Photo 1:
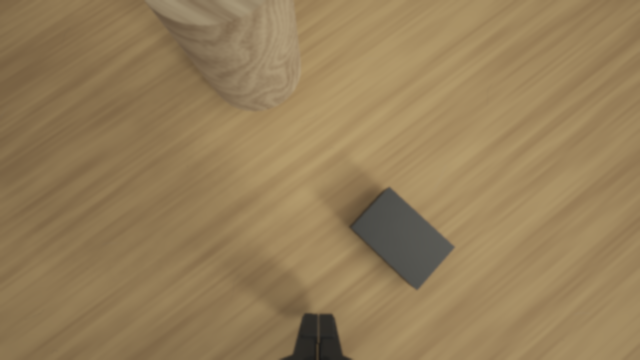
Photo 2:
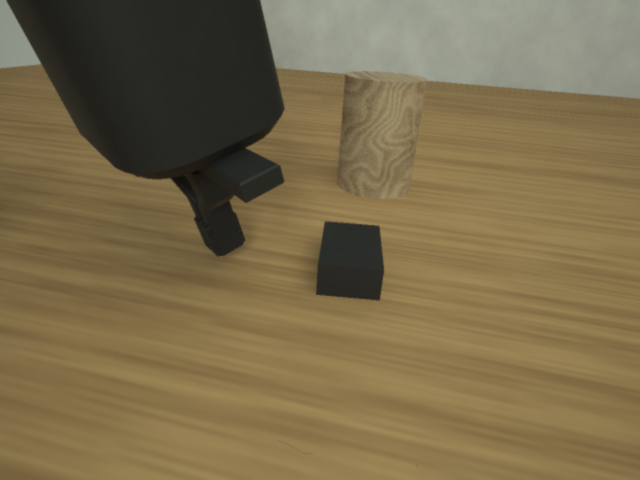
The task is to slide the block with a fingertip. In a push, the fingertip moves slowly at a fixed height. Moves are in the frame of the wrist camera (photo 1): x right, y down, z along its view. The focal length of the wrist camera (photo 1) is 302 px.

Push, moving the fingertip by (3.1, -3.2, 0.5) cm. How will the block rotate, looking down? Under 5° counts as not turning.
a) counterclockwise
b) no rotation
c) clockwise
b
